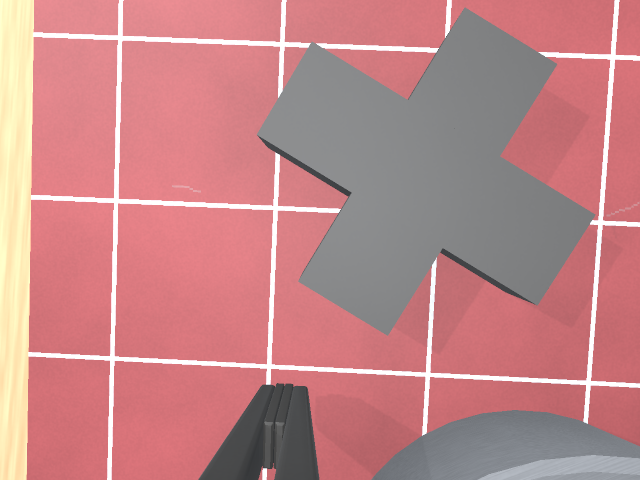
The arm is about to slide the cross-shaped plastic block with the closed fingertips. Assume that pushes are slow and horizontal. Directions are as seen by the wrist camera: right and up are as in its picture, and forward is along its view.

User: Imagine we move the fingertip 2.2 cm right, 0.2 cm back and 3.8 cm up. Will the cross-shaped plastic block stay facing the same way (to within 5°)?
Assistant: Yes.

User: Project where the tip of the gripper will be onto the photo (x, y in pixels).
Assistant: [371, 255]

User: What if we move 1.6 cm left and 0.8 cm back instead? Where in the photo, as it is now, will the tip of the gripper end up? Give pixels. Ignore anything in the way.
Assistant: [217, 413]

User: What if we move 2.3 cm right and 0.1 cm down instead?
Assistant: [371, 404]

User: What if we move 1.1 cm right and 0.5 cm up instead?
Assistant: [324, 382]
